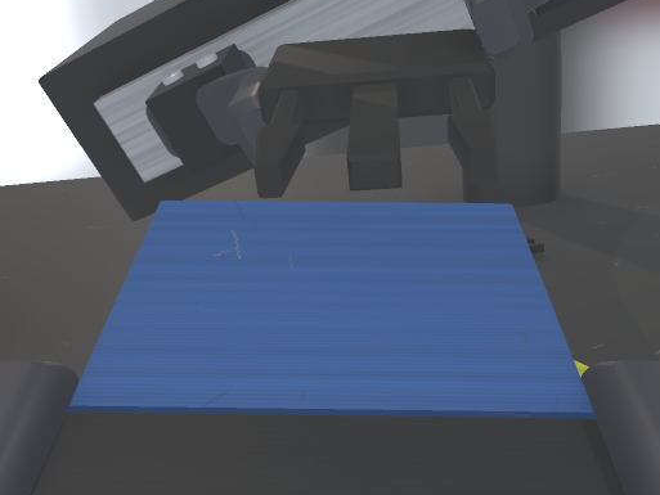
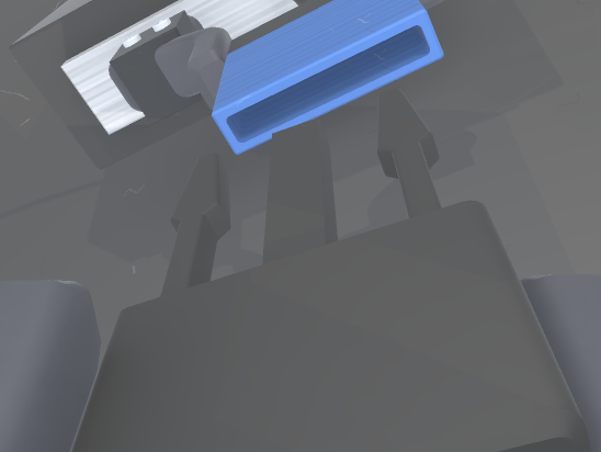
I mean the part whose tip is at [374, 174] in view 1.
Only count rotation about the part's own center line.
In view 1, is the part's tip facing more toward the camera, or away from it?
Toward
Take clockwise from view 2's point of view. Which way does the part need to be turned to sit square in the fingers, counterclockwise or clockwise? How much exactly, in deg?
Clockwise, 20.7 degrees
